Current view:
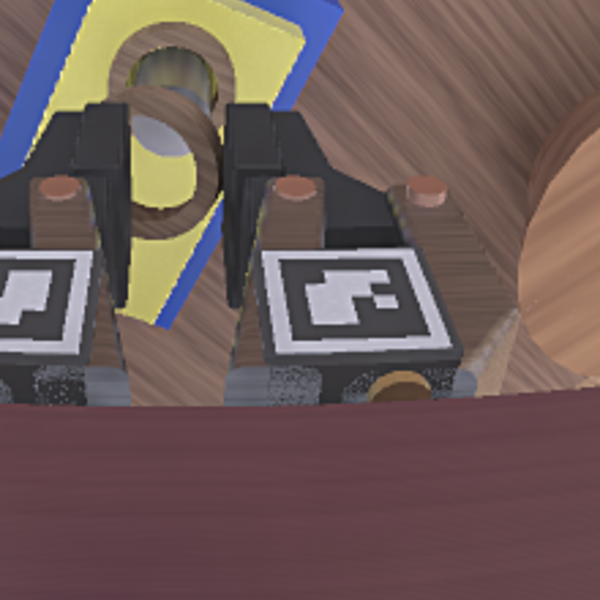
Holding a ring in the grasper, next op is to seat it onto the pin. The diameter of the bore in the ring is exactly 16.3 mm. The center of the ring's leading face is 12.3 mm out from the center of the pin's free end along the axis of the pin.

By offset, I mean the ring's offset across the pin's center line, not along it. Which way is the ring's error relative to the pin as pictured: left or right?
Left
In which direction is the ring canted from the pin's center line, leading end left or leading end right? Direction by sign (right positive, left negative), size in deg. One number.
19
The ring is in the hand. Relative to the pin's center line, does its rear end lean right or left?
Left
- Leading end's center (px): (153, 157)
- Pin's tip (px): (171, 122)
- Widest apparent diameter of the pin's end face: 79 px
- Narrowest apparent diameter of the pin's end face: 72 px
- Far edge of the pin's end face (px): (170, 157)
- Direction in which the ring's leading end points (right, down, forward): [0.32, -0.35, 0.88]
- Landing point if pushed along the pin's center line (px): (155, 121)
